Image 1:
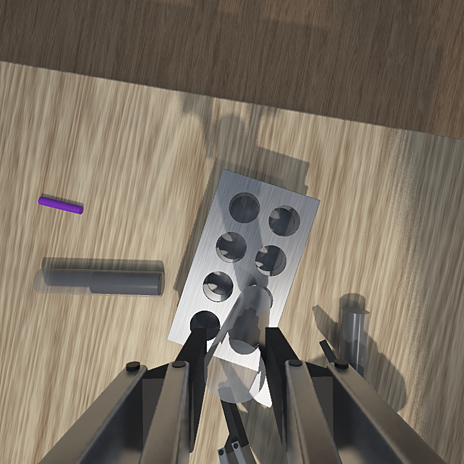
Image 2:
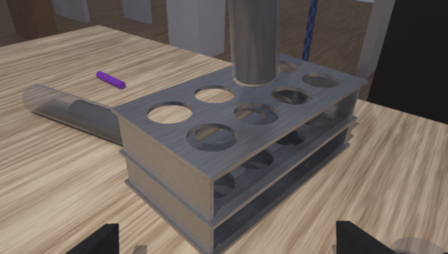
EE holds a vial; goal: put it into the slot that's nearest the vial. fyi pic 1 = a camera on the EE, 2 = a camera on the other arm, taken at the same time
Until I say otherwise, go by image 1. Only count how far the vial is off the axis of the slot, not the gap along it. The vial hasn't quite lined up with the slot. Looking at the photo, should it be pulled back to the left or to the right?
It should be pulled back to the right.
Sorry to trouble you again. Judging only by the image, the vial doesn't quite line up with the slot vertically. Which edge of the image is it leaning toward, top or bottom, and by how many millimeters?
Top, 3.4 mm
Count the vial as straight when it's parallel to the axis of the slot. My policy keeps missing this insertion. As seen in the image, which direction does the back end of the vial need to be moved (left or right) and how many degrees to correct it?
Right, 5 degrees
